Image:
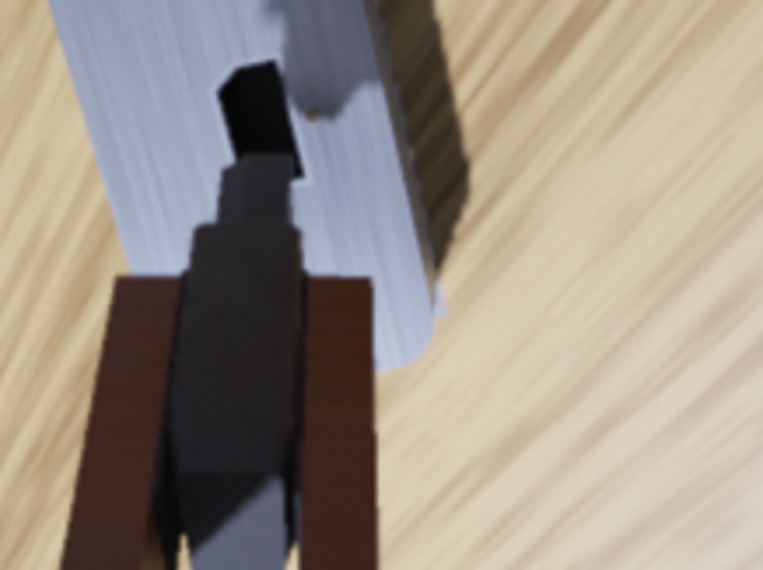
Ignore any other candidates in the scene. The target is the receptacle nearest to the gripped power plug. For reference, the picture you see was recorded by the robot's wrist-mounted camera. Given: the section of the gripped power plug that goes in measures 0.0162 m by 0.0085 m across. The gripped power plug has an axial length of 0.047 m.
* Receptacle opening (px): (259, 126)
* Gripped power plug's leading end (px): (258, 204)
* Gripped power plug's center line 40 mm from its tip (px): (238, 465)
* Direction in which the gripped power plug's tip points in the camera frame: [-0.03, -0.71, 0.70]

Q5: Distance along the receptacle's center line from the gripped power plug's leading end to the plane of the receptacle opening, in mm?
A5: Can't tell exactly from nearly end-on: about 3 to 20 mm. A look from the side would settle it.
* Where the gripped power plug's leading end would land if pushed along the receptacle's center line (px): (277, 171)
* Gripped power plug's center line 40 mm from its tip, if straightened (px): (192, 316)

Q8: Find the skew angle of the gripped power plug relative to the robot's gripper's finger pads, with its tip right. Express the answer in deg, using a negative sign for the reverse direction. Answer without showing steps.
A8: 0

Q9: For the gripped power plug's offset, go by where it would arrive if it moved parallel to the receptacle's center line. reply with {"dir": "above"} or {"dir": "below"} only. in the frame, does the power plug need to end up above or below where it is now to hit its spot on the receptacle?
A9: {"dir": "above"}

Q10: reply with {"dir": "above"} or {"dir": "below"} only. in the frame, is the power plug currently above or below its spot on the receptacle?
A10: {"dir": "below"}

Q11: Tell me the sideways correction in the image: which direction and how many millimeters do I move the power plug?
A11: Left, 2 mm

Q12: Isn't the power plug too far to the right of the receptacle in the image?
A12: Yes

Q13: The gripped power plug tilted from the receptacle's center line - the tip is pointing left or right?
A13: Left

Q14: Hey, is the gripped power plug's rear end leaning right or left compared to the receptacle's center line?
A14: Right

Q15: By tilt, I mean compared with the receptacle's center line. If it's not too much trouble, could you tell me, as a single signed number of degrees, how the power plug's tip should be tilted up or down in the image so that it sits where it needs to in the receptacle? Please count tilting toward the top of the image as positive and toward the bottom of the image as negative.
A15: -26°

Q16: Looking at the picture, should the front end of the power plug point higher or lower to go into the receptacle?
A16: lower

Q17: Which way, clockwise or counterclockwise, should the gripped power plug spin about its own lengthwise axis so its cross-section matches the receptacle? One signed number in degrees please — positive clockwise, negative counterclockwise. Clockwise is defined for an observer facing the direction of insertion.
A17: -15

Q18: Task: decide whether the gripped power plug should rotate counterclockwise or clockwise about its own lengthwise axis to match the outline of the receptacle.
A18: Counterclockwise
